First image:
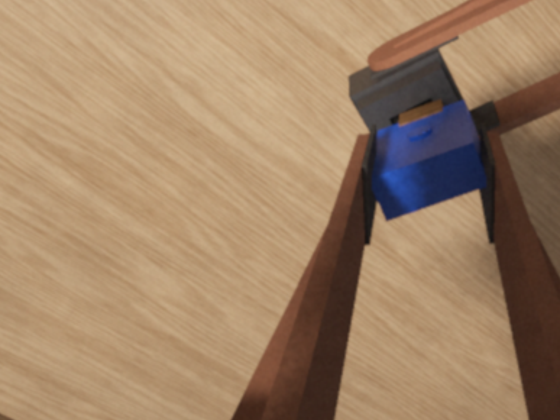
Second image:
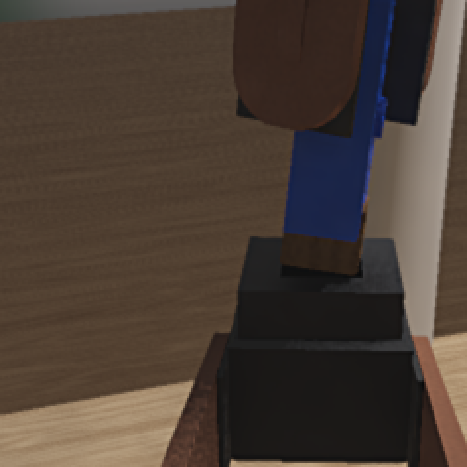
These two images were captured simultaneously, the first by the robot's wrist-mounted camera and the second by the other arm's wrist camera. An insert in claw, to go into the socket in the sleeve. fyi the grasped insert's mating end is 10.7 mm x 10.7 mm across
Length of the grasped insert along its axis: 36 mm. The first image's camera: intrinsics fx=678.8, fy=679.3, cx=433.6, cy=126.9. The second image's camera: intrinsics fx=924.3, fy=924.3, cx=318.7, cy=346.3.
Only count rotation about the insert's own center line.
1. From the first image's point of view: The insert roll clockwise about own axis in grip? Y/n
No
